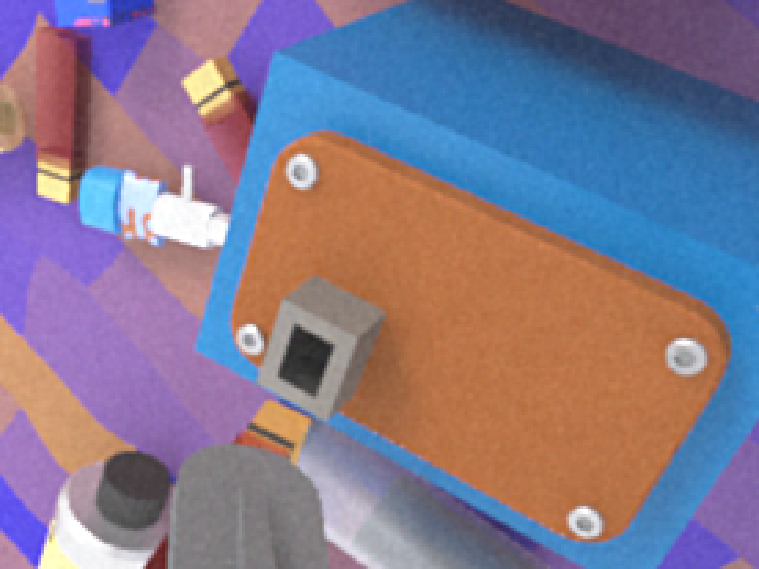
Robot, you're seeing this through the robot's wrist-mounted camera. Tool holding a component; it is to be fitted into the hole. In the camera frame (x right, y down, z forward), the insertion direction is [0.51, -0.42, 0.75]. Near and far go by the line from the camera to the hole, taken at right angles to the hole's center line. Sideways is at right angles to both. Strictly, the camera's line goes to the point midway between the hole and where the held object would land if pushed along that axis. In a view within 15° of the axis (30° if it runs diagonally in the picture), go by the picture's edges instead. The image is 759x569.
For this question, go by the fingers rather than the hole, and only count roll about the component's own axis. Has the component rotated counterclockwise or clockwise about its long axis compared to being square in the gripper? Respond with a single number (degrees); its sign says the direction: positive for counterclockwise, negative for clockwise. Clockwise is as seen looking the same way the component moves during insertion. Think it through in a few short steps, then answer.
Across its tip, its midline runs from (262, 422) to (303, 441)
Square in the fingers, that would run from (262, 422) to (303, 441)
So it's rolled about 0°
Answer: 0
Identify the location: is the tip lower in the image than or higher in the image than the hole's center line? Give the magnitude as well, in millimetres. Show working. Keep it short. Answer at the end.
Tip at (282, 431), hole at (305, 361)
Gap along the axis ≈ 11.8 mm
Pushed straight in, it lands at (318, 397)
Its miss has a component of 35.8 px down in the image
Scale that way ≈ 6.59 px/mm
Offset = 35.8 / 6.59 = 5.4 mm
Answer: 5.4 mm lower
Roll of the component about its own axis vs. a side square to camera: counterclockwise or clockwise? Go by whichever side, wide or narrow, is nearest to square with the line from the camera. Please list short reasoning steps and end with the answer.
Across its tip, its midline runs from (262, 422) to (303, 441)
Square to the camera, that would run from (264, 419) to (301, 444)
So it's rolled about 12° counterclockwise
Answer: Counterclockwise
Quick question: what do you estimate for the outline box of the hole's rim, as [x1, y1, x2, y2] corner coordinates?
[276, 323, 335, 398]
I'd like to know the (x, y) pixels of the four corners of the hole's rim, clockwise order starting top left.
(294, 323), (335, 344), (315, 398), (276, 376)
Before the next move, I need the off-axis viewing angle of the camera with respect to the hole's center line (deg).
37
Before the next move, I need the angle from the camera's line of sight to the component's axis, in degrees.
45
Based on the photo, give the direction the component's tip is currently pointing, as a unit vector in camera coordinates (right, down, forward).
[0.43, -0.56, 0.71]
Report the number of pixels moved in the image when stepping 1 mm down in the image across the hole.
6.6
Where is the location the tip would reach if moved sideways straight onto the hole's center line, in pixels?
(268, 394)
